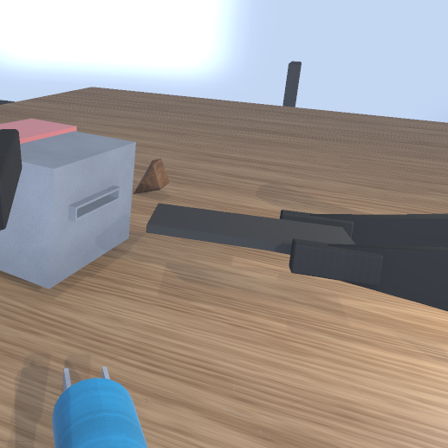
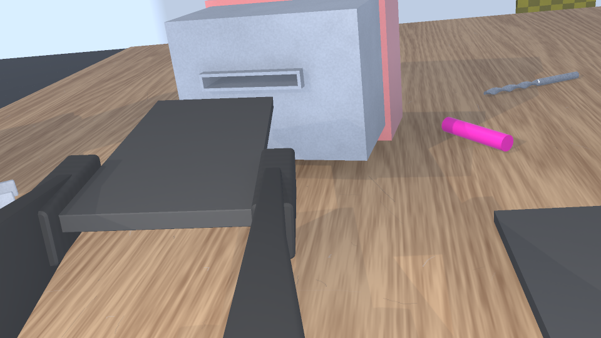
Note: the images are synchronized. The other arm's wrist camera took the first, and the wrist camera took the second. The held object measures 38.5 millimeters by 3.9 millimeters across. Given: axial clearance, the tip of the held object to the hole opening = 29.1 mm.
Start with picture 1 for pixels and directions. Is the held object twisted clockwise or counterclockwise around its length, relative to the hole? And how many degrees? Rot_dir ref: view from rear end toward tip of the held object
clockwise, 4°
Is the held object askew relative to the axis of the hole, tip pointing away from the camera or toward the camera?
toward
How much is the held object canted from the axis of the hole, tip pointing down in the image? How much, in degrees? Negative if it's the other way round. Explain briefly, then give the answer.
Tip at (152, 216)
50 mm back along its center line: (265, 232)
If it were straight, that would be at (261, 245)
The difference has a component of 13.7 px up in the image
At about 2.35 px/mm, that's 13.7 / 2.35 = 5.8 mm
Its rear end leans asin(5.8 / 50) = 7° that way, so its tip points down in the image
=> 7
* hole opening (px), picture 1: (99, 203)
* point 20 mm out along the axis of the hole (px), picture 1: (135, 212)
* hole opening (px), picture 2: (248, 81)
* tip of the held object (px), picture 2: (216, 103)
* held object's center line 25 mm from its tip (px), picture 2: (204, 127)
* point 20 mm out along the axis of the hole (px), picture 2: (227, 96)
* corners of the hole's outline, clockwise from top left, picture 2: (201, 77), (296, 74), (297, 85), (203, 88)
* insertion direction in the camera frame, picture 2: [0.29, -0.40, 0.87]
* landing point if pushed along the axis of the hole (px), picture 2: (248, 81)
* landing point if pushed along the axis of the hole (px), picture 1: (99, 202)
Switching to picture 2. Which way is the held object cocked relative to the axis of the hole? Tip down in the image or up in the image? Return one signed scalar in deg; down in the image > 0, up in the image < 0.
2
